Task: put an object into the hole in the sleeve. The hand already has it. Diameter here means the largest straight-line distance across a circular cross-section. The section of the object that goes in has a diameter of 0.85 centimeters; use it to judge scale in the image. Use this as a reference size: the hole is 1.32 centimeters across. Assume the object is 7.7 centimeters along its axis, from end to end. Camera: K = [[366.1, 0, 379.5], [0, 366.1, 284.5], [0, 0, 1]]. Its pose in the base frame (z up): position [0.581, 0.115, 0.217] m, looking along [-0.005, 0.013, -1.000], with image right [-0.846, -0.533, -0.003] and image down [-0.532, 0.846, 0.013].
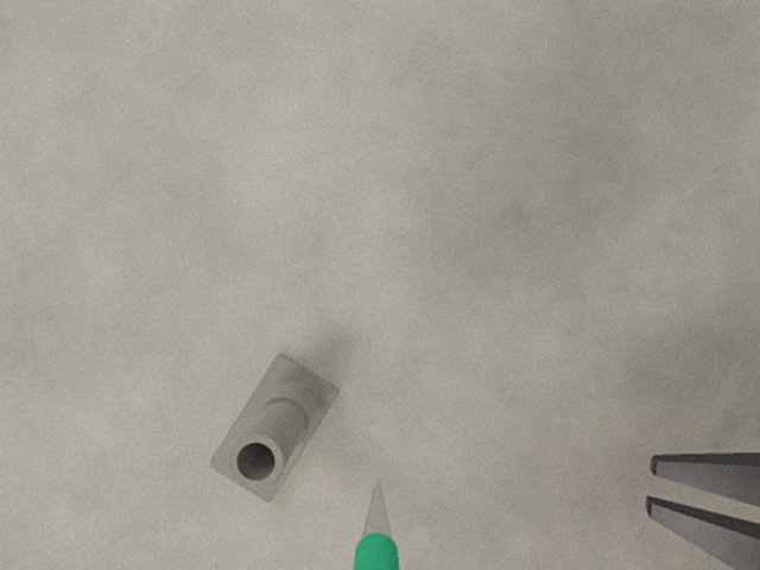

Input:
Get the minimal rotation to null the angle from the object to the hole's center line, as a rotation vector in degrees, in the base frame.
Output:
[-2, -1, 0]
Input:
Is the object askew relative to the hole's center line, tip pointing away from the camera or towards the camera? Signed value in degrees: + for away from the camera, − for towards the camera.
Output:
+2
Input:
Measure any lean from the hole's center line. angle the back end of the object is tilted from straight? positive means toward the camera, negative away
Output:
+2°
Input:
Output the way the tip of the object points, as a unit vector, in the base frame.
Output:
[-0.02, 0.03, -1.00]
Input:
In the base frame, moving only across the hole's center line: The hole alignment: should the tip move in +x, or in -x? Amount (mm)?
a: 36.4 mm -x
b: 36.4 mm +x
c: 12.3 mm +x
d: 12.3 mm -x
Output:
b
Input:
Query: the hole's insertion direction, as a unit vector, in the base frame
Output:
[0.00, 0.00, -1.00]
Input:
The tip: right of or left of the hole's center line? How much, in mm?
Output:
right, 40.1 mm
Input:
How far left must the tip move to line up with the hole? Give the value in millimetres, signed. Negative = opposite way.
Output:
+40.1
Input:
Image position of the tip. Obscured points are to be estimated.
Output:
[378, 482]
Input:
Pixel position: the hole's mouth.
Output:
[255, 461]
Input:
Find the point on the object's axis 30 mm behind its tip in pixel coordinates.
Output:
[376, 547]
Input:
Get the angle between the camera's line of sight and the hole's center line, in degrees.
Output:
31°
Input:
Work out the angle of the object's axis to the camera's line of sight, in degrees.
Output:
27°
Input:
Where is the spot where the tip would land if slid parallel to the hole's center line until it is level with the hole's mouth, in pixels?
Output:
[378, 468]
